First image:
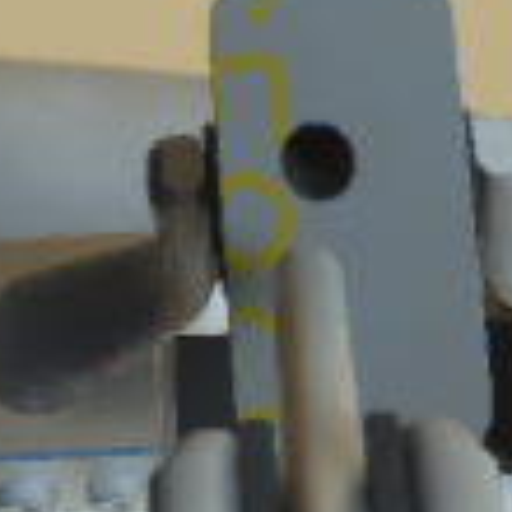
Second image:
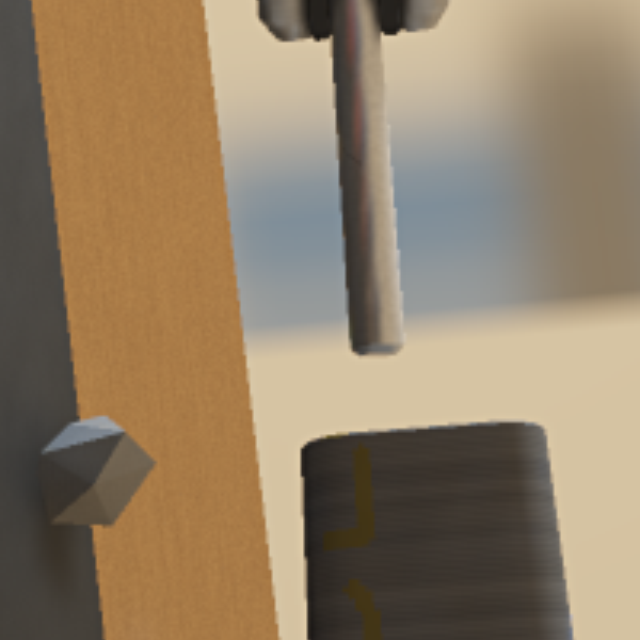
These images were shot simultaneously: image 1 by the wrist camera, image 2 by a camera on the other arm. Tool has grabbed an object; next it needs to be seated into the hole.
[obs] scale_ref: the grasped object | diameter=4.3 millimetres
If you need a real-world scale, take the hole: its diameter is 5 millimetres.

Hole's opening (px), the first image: (317, 162)
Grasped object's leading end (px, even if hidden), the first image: (306, 275)
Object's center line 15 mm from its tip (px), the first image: (315, 384)
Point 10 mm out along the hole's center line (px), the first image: (319, 184)
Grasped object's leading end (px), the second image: (378, 355)
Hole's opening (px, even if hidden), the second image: (404, 484)
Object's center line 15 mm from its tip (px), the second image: (364, 164)
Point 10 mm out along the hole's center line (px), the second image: (394, 355)
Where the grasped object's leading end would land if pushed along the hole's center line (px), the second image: (386, 471)
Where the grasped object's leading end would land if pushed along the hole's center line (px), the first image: (305, 250)

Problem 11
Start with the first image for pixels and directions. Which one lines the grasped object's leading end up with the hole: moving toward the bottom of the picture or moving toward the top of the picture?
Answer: Up

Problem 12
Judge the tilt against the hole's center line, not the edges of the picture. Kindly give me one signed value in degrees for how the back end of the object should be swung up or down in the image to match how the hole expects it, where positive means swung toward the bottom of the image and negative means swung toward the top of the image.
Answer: -11°

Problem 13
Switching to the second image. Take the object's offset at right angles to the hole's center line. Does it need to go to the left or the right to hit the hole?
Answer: right

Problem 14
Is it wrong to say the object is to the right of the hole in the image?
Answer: Yes
